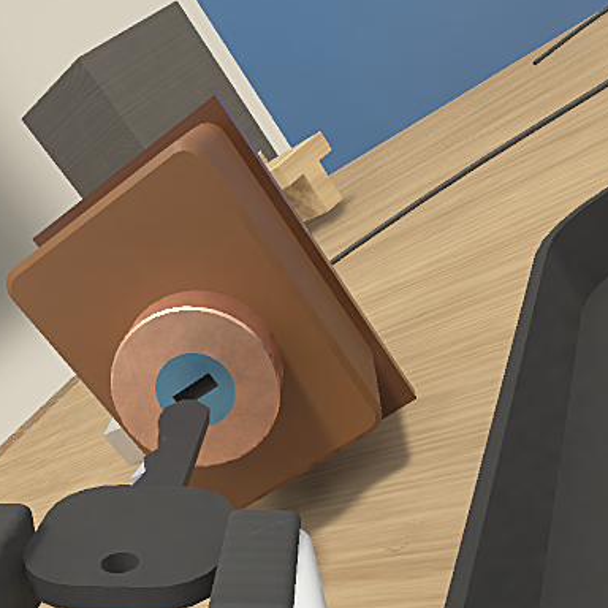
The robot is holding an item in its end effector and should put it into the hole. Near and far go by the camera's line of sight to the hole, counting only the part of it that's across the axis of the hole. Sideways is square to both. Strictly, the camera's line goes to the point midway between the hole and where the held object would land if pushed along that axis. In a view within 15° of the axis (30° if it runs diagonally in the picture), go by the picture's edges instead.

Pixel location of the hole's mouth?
[195, 391]
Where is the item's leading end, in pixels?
[190, 406]
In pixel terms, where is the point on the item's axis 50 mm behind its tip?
[113, 594]
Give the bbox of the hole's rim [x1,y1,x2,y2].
[172, 372, 218, 409]
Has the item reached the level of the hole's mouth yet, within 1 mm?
no
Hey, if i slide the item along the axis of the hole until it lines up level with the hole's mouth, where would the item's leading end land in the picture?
[195, 391]
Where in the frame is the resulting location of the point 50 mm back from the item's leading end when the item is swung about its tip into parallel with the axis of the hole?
[122, 597]
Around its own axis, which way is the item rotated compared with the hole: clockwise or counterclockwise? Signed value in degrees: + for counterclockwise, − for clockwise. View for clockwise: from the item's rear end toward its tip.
-35
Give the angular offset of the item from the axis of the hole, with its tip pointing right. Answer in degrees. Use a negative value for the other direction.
1
